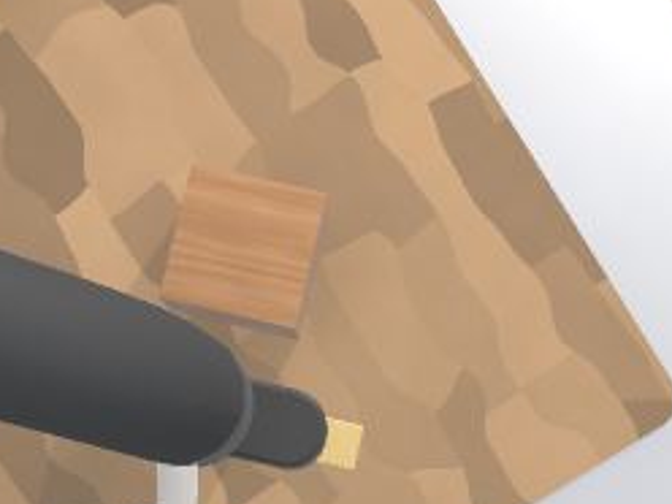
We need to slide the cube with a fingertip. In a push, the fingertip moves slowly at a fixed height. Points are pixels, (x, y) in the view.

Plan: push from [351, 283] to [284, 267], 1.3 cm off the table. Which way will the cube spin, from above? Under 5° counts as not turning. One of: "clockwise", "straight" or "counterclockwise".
straight
